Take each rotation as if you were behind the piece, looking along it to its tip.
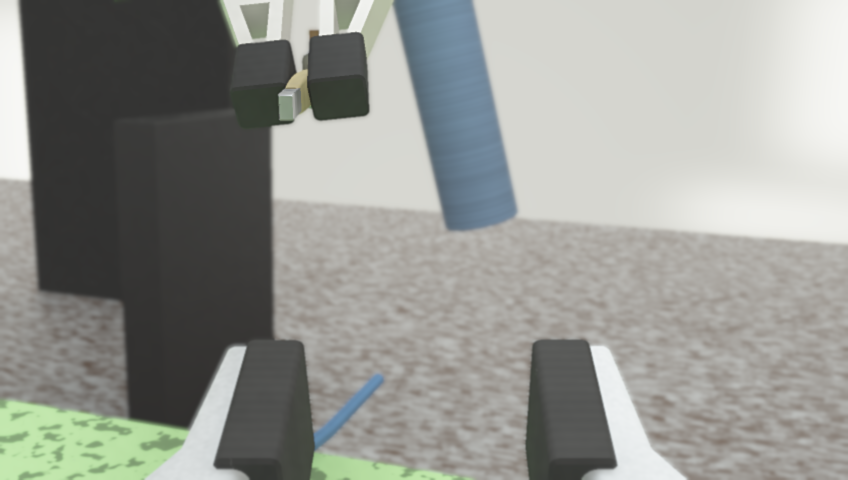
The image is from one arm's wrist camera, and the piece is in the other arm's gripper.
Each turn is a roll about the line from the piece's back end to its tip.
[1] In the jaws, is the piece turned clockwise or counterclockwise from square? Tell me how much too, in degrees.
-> Counterclockwise, 6°

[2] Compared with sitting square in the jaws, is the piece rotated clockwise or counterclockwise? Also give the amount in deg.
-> Counterclockwise, 6°
